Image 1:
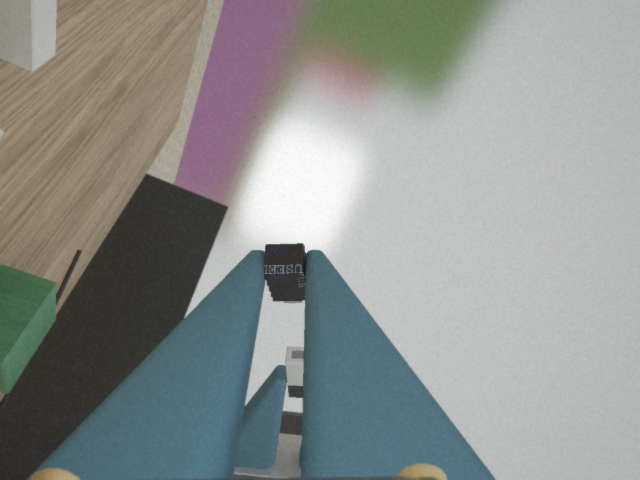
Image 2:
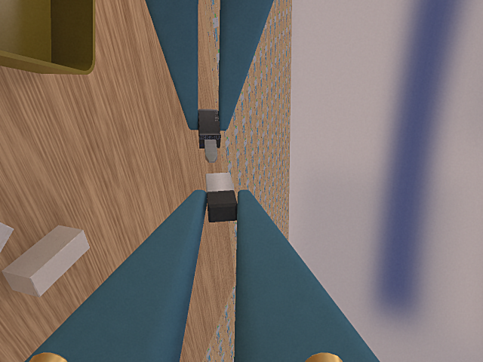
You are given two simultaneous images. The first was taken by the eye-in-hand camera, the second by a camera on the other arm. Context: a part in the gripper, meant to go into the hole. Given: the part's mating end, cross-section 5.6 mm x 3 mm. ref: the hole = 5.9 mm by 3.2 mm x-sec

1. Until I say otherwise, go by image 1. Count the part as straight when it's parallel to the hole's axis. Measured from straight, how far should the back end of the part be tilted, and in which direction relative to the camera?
22°, away from the camera
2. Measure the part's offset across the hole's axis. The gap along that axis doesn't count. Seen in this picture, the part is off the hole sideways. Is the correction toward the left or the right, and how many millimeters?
Toward the right, 0.7 mm
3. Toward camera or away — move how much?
3.1 mm toward the camera.
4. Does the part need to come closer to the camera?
Yes.
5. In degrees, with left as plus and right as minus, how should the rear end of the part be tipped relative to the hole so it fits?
-3°
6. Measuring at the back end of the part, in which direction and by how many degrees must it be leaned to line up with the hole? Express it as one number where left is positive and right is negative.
-3°
